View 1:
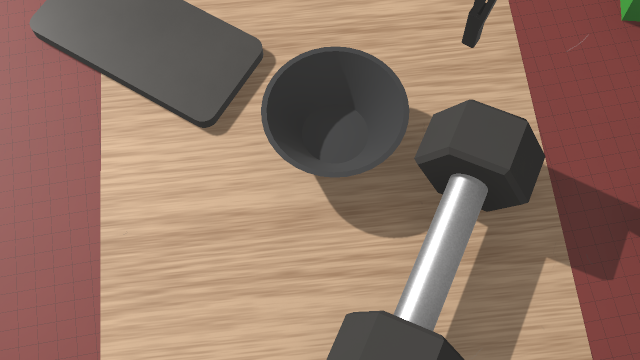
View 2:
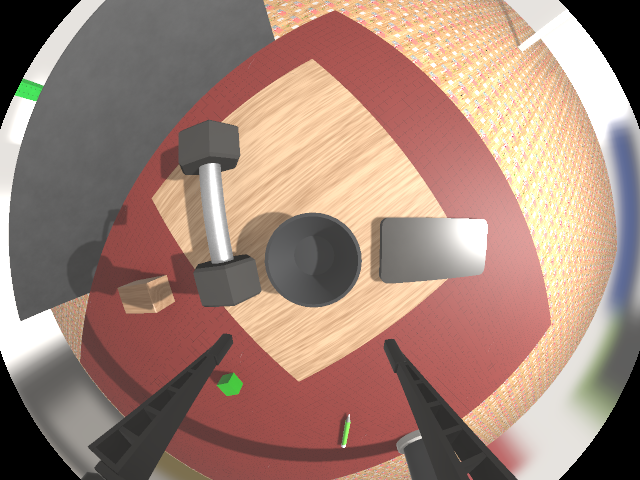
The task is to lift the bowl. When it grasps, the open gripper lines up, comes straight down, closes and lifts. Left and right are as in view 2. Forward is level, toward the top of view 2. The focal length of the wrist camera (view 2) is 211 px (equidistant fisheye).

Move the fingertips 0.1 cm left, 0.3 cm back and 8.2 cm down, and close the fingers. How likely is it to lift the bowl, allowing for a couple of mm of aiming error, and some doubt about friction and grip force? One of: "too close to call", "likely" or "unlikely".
unlikely

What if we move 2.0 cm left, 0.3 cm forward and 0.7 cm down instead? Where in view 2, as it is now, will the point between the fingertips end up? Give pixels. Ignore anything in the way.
(280, 336)

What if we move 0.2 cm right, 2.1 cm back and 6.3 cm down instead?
(313, 326)

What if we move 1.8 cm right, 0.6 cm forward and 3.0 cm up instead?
(335, 367)

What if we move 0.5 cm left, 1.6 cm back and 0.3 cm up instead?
(300, 365)
